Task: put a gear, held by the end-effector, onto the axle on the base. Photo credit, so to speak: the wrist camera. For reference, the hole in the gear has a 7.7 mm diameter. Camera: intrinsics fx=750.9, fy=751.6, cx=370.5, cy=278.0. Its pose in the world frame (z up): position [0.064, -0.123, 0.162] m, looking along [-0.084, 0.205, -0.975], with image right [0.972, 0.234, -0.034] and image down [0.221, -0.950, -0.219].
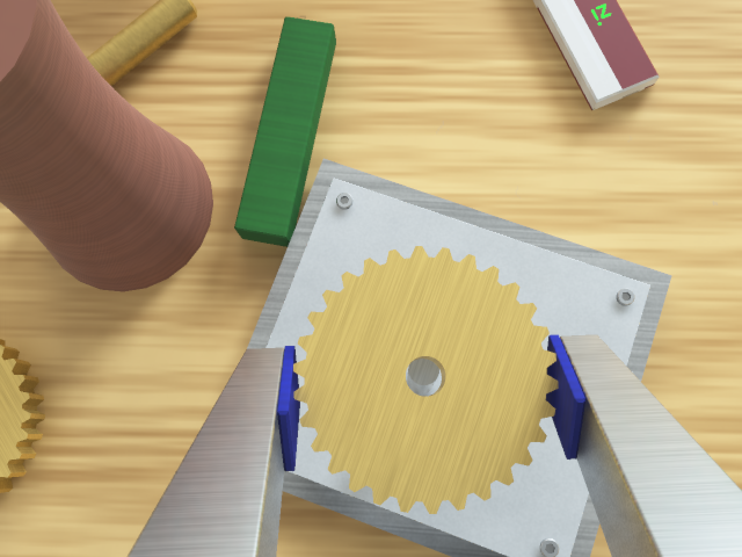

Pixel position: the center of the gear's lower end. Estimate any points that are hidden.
[422, 377]
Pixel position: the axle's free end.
[423, 369]
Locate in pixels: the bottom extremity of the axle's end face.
[424, 385]
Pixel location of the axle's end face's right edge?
[439, 369]
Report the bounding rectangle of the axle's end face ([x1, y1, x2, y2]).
[408, 354, 439, 385]
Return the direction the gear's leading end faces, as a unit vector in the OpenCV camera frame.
[0.00, 0.17, 0.99]
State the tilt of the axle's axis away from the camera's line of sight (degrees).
6°
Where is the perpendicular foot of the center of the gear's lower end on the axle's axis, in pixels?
[425, 364]
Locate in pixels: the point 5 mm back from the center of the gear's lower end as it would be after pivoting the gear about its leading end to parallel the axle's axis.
[423, 375]
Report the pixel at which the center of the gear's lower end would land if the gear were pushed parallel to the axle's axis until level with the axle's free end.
[420, 382]
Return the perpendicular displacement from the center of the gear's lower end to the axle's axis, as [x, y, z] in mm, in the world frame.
[0.0, 2.8, 0.0]
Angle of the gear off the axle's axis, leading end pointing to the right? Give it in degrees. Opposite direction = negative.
-2
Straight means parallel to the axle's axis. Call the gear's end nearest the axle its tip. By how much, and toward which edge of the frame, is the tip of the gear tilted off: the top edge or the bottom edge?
3° toward the top edge
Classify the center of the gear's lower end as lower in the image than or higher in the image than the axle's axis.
Lower
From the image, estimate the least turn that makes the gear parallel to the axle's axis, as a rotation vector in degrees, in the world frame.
[-3, -3, 0]
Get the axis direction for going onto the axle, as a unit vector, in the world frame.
[0.00, 0.00, -1.00]
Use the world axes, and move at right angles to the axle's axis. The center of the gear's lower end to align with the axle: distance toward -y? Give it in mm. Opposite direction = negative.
-3
